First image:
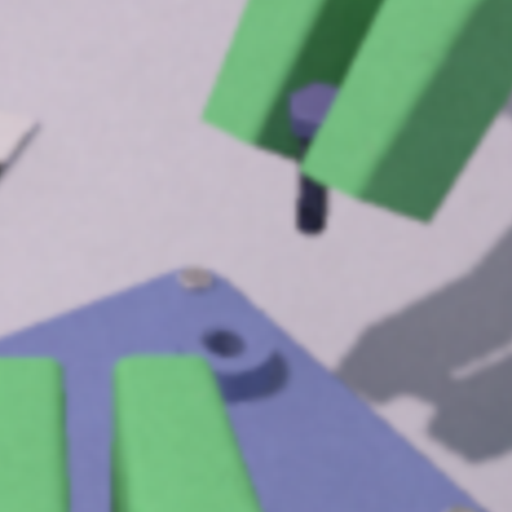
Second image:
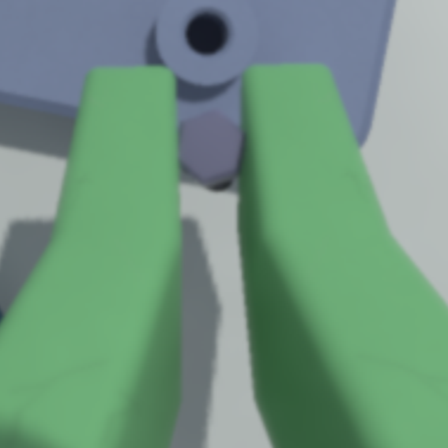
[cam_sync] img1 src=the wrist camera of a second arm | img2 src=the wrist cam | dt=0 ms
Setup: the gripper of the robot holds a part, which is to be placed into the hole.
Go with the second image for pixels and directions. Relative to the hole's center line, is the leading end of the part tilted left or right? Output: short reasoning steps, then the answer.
Leading end at [217, 174]
20 mm back along its center line: [210, 147]
If it were straight, that would be at [228, 191]
The difference has a component of 17.4 px left
At about 10.85 px/mm, that's 17.4 / 10.85 = 1.6 mm
Its back end leans asin(1.6 / 20) = 5° that way, so its leading end points right
Answer: right

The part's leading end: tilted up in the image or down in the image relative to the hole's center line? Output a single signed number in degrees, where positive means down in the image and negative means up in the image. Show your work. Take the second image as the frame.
Leading end at [217, 174]
20 mm back along its center line: [210, 147]
If it were straight, that would be at [228, 191]
The difference has a component of 43.8 px up in the image
At about 10.89 px/mm, that's 43.8 / 10.89 = 4.0 mm
Its back end leans asin(4.0 / 20) = 12° that way, so its leading end points down in the image
Answer: +12

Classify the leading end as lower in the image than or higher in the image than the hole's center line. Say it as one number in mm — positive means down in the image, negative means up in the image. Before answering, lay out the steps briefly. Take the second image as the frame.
Leading end at [217, 174], hole at [207, 33]
Gap along the axis ≈ 9.6 mm
Pushed straight in, it lands at [212, 167]
Its miss has a component of 134.1 px down in the image
Scale that way ≈ 8.64 px/mm
Offset = 134.1 / 8.64 = 15.5 mm
Answer: +15.5

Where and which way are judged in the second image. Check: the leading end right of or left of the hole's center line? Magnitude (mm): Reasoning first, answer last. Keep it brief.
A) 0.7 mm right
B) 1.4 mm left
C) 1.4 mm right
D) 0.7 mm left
Leading end at [217, 174], hole at [207, 33]
Gap along the axis ≈ 9.6 mm
Pushed straight in, it lands at [212, 167]
Its miss has a component of 5.7 px right
Scale that way ≈ 8.63 px/mm
Offset = 5.7 / 8.63 = 0.7 mm
Answer: A
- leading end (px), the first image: [311, 225]
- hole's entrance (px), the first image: [226, 340]
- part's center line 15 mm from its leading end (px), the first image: [316, 139]
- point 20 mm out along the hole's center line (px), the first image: [239, 209]
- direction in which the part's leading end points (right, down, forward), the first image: [0.10, 0.62, 0.78]
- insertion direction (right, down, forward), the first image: [0.01, 0.76, 0.65]
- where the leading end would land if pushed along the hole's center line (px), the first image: [302, 285]
